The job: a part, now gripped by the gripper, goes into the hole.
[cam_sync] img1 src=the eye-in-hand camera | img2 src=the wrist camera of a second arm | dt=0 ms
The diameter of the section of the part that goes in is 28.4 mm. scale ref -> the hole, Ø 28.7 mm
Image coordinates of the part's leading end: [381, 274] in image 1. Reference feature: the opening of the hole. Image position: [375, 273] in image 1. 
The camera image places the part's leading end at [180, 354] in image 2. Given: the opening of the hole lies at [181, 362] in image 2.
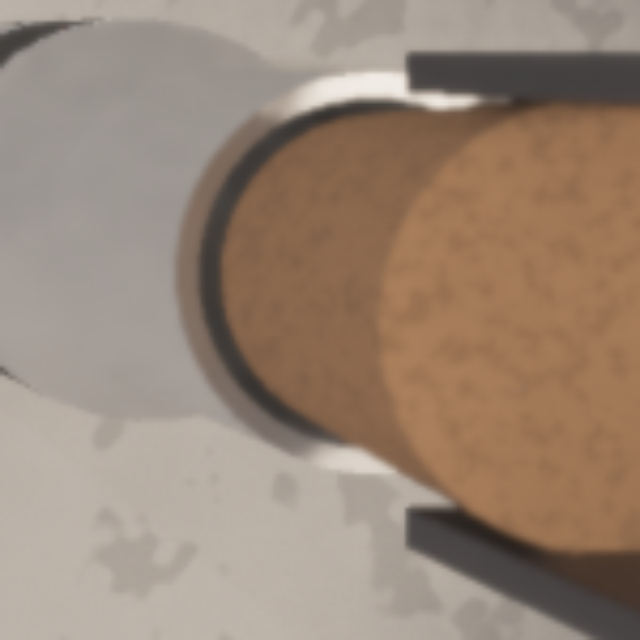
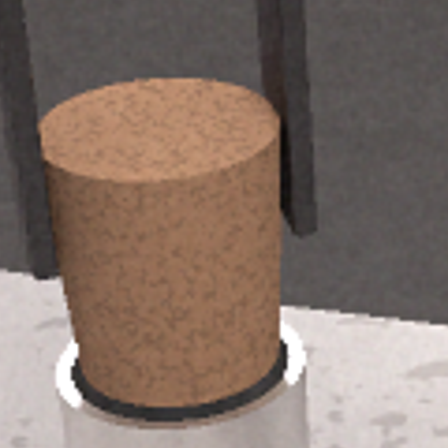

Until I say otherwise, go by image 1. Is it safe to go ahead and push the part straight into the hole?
Yes. It's lined up and straight, so slide it straight in.

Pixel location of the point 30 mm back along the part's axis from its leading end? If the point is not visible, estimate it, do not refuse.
[585, 320]

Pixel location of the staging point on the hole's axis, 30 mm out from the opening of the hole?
[573, 319]

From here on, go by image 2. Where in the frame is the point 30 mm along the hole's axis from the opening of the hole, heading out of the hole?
[159, 155]

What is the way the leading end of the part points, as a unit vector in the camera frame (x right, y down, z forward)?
[0.01, 0.86, 0.51]

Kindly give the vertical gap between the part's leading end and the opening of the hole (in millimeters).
1.3 mm

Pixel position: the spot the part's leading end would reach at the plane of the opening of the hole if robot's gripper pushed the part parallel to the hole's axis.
[181, 362]

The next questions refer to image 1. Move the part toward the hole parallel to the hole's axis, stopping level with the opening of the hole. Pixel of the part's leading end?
[374, 273]
